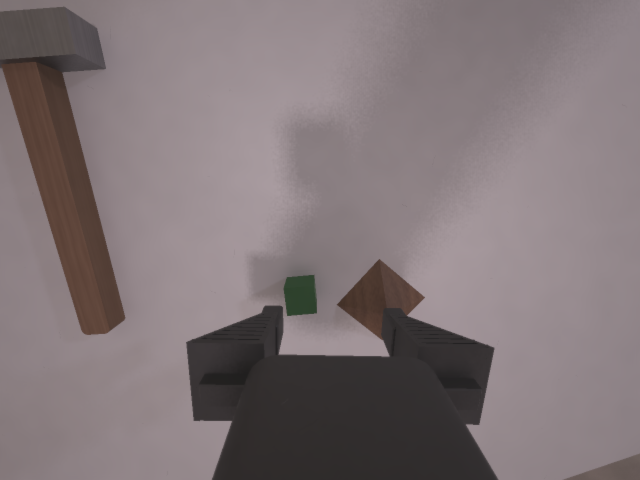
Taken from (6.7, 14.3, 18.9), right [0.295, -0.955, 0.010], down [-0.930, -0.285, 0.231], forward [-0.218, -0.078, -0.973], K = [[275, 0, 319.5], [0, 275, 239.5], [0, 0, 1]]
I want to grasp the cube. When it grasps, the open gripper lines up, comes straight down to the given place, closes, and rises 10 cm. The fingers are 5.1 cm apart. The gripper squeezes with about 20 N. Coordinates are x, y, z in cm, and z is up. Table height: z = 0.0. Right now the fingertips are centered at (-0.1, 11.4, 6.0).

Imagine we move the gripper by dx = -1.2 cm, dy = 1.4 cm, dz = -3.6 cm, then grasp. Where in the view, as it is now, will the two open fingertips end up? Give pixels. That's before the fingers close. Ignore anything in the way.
(263, 302) and (342, 304)

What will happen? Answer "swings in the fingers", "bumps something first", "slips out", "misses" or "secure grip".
misses
